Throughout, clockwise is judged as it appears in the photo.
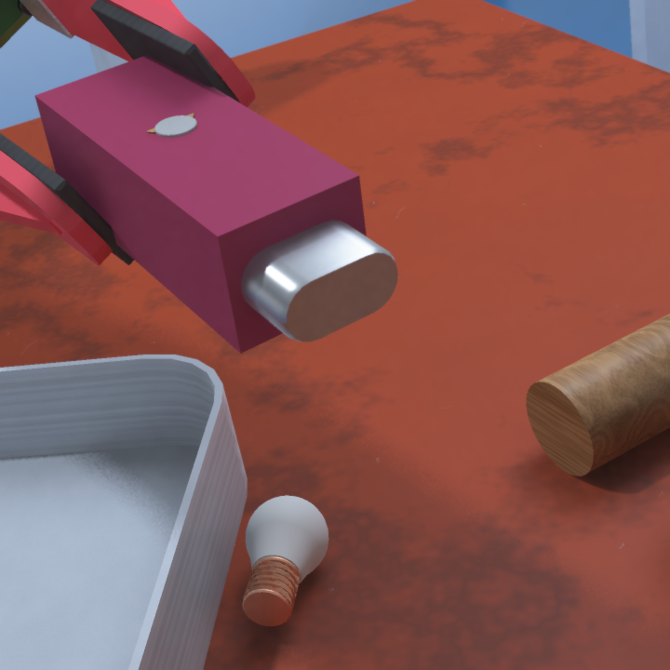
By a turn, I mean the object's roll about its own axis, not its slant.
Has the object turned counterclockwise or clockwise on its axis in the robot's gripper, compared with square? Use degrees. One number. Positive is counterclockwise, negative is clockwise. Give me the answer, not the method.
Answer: -26
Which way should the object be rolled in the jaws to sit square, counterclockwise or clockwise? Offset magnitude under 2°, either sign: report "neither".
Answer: counterclockwise
